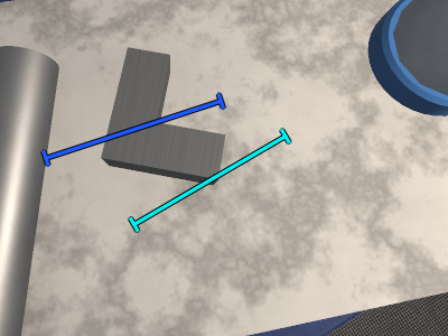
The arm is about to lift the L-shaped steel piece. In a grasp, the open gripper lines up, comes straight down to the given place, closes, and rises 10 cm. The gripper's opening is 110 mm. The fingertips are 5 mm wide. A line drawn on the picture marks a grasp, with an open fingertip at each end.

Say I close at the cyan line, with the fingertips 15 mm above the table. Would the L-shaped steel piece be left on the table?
Yes
